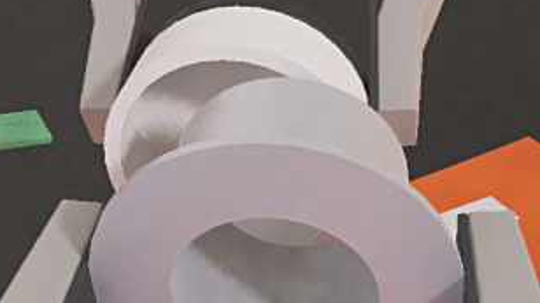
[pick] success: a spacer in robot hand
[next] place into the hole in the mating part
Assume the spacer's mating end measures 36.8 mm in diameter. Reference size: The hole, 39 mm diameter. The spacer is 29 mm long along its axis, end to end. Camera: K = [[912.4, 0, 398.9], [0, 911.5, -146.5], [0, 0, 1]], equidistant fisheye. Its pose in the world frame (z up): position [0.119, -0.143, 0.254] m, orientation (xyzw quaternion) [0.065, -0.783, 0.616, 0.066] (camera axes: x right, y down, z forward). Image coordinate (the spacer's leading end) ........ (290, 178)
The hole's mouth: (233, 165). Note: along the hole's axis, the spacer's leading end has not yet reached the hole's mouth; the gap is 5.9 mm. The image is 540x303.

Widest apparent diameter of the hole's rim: 235 px
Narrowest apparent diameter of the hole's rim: 193 px
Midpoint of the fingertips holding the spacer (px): (283, 241)
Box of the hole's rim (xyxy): [119, 60, 351, 258]
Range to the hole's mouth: 15.3 cm
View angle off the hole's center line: 33°
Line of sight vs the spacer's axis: 35°
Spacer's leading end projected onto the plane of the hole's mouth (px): (294, 159)
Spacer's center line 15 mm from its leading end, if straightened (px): (280, 233)

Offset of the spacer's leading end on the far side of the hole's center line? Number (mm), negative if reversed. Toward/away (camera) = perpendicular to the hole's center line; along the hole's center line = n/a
-4

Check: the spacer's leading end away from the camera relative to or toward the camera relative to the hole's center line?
Toward

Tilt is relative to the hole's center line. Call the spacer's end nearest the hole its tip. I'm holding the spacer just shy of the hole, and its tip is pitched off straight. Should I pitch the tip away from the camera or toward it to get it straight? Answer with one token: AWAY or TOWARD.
AWAY

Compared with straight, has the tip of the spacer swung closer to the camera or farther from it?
closer

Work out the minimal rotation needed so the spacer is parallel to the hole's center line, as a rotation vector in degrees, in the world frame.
[2, 0, -1]

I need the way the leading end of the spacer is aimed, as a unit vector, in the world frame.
[0.05, -1.00, 0.00]

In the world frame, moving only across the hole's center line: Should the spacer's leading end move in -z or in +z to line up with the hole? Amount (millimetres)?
3 mm -z

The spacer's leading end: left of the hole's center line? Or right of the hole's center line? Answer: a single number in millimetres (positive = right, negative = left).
9
